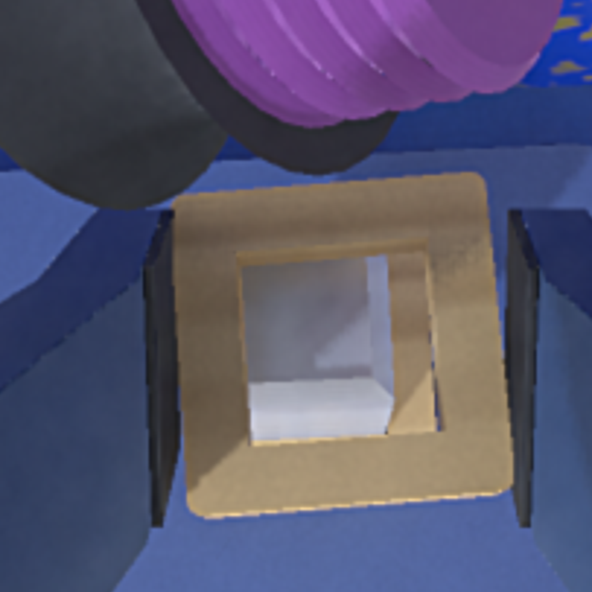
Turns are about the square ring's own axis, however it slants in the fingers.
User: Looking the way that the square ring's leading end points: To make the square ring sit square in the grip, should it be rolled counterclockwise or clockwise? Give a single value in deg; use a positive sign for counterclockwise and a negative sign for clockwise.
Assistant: -5
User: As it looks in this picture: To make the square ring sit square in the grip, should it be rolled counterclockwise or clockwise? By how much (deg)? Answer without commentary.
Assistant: Clockwise, 5°
